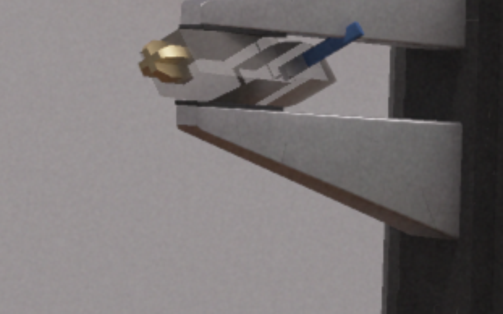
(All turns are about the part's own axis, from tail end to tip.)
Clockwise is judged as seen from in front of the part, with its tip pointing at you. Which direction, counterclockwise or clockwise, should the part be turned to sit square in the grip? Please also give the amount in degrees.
31 deg clockwise
